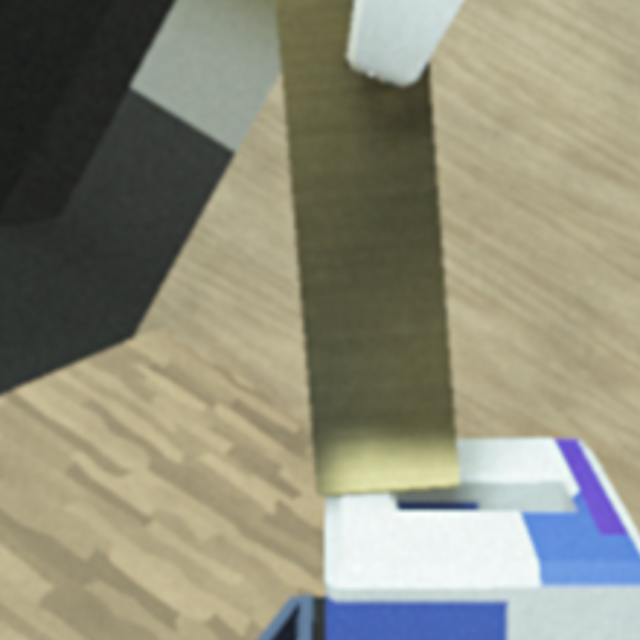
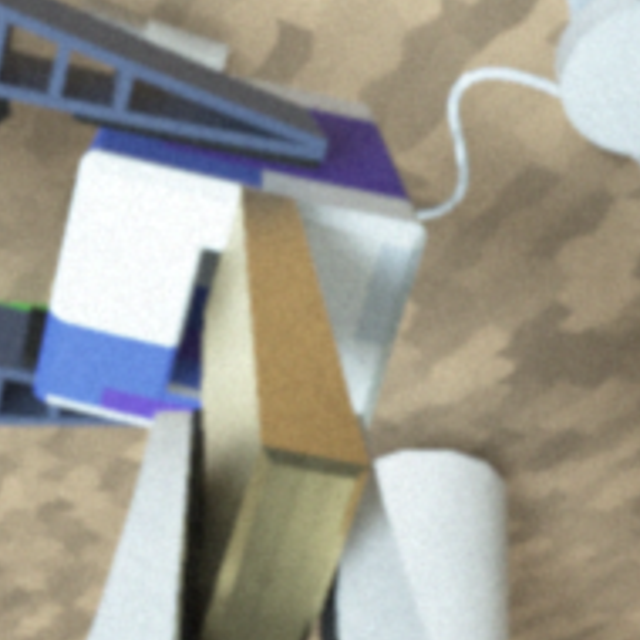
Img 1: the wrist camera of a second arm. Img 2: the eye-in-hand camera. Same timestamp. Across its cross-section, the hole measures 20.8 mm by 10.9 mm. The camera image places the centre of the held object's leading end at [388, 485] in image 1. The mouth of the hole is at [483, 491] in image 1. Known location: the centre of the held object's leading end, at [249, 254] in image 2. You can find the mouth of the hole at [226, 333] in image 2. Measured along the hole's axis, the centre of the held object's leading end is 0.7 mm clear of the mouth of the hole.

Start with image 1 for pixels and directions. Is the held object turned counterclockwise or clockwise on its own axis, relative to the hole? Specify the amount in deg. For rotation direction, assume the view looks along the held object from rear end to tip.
clockwise, 1 degree

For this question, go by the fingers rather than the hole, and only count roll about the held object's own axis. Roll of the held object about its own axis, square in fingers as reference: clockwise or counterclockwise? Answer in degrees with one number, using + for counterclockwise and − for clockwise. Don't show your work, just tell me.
-15

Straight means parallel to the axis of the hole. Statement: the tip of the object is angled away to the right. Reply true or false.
true

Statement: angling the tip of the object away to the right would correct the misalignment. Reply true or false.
false

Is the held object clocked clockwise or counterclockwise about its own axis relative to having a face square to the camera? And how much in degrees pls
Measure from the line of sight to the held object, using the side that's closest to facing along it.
0 degrees

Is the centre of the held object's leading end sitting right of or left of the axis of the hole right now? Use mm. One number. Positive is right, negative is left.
-11.2

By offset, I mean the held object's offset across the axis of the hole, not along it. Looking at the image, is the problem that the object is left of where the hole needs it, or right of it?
It's left of it.

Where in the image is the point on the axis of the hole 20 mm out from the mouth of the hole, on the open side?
[485, 325]

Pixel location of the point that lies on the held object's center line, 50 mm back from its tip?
[355, 62]

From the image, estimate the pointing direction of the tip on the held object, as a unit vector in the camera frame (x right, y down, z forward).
[0.08, 0.99, 0.11]

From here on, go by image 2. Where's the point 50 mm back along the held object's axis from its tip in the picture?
[266, 434]

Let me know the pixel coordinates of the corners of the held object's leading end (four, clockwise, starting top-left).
[244, 191], [286, 201], [254, 316], [213, 306]

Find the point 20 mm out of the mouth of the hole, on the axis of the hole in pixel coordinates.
[223, 410]

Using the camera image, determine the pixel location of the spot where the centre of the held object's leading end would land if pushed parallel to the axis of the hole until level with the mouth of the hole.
[249, 252]

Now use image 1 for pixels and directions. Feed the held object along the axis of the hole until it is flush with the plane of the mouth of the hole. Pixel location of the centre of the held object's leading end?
[388, 491]

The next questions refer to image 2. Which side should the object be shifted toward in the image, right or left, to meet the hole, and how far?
Left, 2.5 mm

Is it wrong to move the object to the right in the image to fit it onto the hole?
Yes

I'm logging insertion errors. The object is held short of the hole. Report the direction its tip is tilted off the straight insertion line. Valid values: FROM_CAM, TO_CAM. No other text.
FROM_CAM

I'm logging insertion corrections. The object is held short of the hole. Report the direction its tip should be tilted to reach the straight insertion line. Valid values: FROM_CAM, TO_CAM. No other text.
TO_CAM
